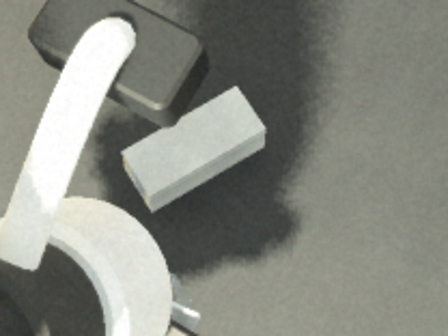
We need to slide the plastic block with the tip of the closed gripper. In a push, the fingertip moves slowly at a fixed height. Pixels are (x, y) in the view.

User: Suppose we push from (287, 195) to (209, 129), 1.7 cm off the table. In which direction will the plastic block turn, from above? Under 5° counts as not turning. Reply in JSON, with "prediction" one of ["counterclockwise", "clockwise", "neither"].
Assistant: {"prediction": "counterclockwise"}
